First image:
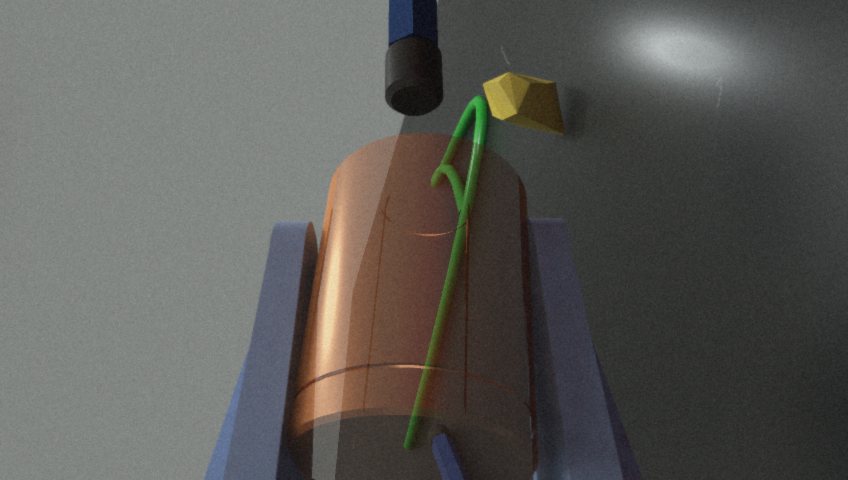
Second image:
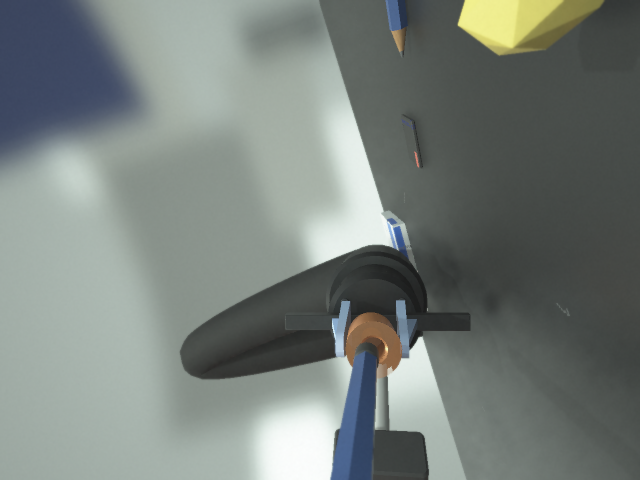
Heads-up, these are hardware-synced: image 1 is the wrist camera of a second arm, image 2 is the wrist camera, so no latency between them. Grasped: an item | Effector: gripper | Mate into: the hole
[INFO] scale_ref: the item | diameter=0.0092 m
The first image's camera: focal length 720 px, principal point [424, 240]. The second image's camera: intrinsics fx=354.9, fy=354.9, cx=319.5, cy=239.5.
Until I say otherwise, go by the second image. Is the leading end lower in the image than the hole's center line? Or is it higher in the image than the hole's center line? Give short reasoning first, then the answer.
Leading end at [367, 352], hole at [373, 349]
Gap along the axis ≈ 24.5 mm
Pushed straight in, it lands at [366, 340]
Its miss has a component of 9.3 px toward the top of the picture
Scale that way ≈ 2.23 px/mm
Offset = 9.3 / 2.23 = 4.2 mm
=> Higher
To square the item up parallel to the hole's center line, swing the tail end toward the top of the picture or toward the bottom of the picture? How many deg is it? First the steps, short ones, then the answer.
Leading end at [367, 352]
50 mm back along its center line: [358, 427]
If it were straight, that would be at [371, 399]
The difference has a component of 29.3 px toward the bottom of the picture
At about 4.13 px/mm, that's 29.3 / 4.13 = 7.1 mm
Its tail end leans asin(7.1 / 50) = 8° that way, so its leading end points toward the top of the picture
=> Up, 8 degrees
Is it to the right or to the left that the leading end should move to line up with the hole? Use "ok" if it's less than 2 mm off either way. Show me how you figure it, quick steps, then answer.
Leading end at [367, 352], hole at [373, 349]
Gap along the axis ≈ 24.5 mm
Pushed straight in, it lands at [366, 340]
Its miss has a component of 7.5 px to the left
Scale that way ≈ 2.21 px/mm
Offset = 7.5 / 2.21 = 3.4 mm
=> Right
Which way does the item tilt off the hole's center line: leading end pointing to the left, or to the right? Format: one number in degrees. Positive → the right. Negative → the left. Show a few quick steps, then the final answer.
Leading end at [367, 352]
50 mm back along its center line: [358, 427]
If it were straight, that would be at [371, 399]
The difference has a component of 12.9 px to the left
At about 4.02 px/mm, that's 12.9 / 4.02 = 3.2 mm
Its tail end leans asin(3.2 / 50) = 4° that way, so its leading end points to the right
=> 4
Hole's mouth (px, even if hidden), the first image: [427, 204]
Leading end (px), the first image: [414, 101]
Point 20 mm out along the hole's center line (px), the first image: [434, 100]
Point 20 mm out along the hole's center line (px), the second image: [375, 361]
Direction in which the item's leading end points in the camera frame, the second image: [0.17, -0.06, 0.98]
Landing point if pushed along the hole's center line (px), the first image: [403, 223]
